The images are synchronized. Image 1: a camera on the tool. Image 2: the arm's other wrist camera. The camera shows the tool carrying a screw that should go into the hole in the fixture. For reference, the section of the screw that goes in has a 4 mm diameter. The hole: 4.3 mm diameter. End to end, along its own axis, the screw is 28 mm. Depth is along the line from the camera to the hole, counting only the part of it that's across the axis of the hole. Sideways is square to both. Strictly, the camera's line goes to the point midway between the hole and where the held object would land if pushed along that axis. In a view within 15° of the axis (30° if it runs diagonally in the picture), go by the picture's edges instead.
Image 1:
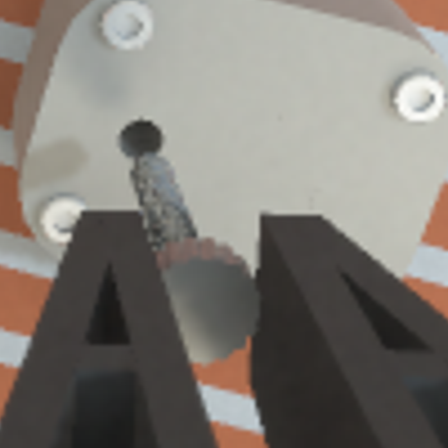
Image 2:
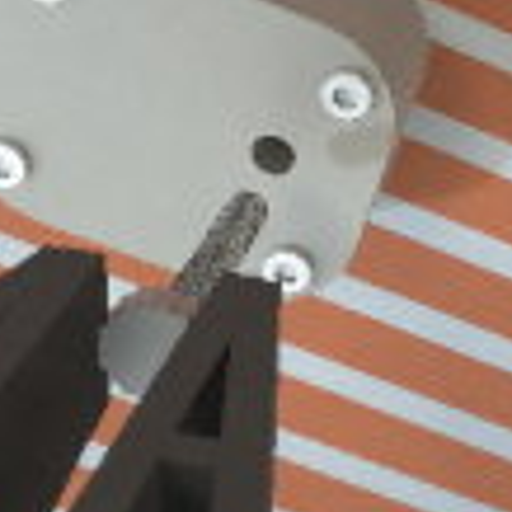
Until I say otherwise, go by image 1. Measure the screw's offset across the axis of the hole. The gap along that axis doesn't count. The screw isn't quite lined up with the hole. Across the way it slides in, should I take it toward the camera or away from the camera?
away
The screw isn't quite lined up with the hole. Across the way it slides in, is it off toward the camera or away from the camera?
toward
